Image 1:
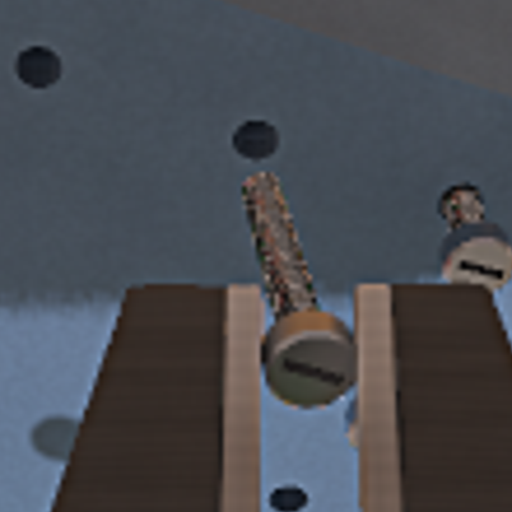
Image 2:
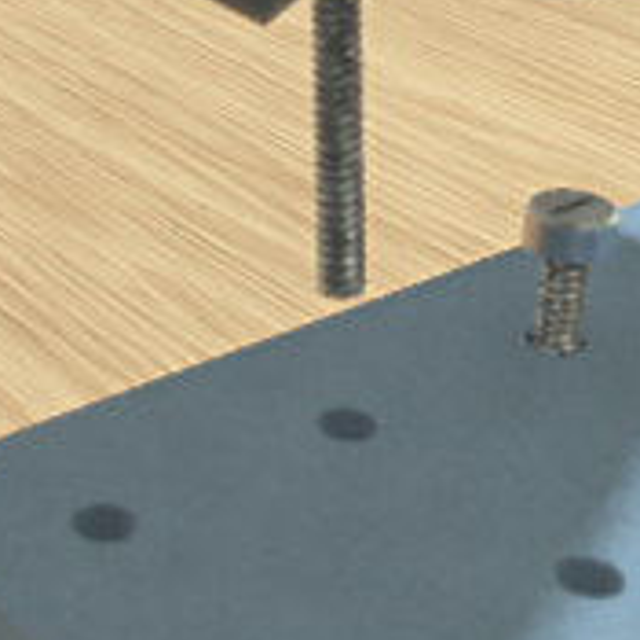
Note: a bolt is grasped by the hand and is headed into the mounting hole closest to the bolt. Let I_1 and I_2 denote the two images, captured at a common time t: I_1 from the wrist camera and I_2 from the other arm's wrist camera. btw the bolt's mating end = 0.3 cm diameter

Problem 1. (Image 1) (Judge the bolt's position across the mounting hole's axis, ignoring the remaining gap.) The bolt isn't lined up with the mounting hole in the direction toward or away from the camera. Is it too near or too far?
Too near
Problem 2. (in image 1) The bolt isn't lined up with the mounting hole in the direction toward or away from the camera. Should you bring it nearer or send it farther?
Farther
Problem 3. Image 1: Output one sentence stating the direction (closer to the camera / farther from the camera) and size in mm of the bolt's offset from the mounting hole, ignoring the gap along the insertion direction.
The bolt is 1 mm closer to the camera.
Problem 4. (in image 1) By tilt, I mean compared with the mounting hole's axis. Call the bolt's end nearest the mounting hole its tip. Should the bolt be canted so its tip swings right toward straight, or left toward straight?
Right
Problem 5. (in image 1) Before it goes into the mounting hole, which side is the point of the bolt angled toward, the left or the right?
It's angled toward the left.
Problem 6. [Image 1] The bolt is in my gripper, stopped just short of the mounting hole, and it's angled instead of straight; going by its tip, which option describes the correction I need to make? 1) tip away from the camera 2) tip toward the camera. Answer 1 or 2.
2
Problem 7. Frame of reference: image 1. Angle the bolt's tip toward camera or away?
toward
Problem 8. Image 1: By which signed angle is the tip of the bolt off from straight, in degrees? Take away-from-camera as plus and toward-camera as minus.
+7°
